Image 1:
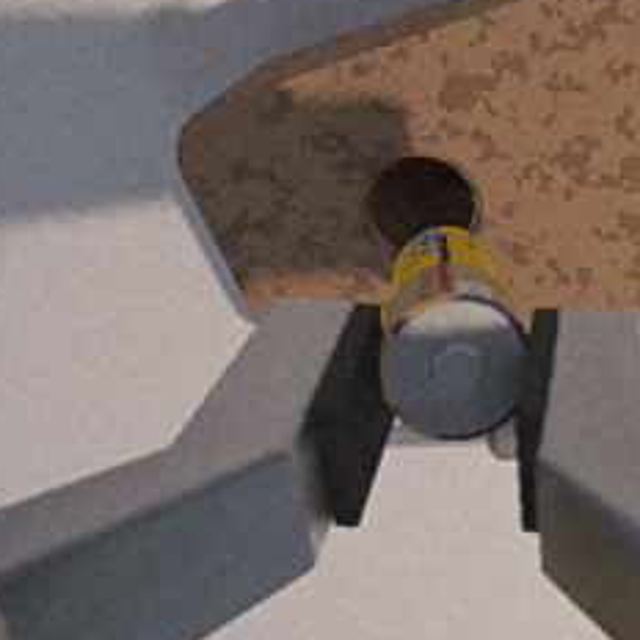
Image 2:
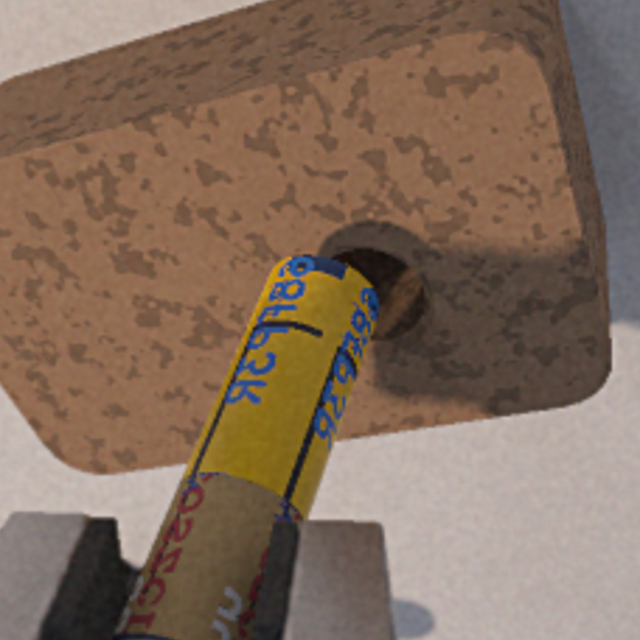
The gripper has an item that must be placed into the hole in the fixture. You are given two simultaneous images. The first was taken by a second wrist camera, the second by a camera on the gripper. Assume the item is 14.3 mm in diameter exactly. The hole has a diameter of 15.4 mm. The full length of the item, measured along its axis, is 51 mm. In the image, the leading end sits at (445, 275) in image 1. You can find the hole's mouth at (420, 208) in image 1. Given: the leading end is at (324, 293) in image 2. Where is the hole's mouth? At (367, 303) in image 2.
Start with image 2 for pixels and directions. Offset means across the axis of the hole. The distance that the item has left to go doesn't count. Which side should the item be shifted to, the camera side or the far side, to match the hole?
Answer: The far side, 6.0 mm.

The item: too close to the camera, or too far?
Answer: Too close

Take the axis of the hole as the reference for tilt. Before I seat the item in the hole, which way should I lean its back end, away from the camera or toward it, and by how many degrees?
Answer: Toward the camera, by 14 degrees.

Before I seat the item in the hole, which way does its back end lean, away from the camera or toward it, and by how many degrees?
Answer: Away from the camera, by 14 degrees.

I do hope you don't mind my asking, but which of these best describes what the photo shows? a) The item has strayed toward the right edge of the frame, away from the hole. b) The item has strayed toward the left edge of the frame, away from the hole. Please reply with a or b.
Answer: b

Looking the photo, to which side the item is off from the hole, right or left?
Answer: Left

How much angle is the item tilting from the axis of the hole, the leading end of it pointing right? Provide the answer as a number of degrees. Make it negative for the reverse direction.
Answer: 4

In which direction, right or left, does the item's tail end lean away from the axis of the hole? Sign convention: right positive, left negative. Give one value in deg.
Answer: -4
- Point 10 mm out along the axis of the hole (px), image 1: (412, 232)
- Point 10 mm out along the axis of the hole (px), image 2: (355, 348)
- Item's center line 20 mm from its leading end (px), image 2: (275, 422)
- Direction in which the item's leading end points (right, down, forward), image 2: [0.25, -0.80, 0.55]
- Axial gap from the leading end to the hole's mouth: 0.0085 m
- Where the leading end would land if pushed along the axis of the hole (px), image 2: (336, 255)
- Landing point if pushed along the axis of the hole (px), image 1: (450, 253)

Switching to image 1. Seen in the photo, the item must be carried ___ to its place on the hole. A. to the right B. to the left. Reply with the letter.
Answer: B

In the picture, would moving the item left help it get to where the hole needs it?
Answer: Yes
